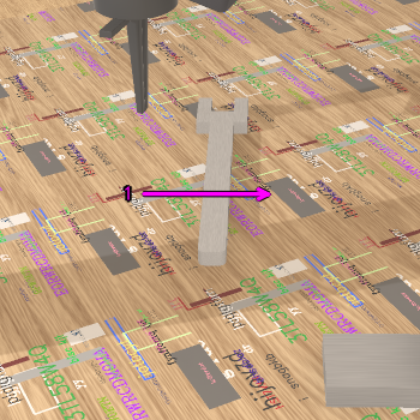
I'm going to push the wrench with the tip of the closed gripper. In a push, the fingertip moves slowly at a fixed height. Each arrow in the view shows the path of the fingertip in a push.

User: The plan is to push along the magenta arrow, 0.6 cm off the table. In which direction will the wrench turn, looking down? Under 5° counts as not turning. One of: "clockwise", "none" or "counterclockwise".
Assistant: counterclockwise
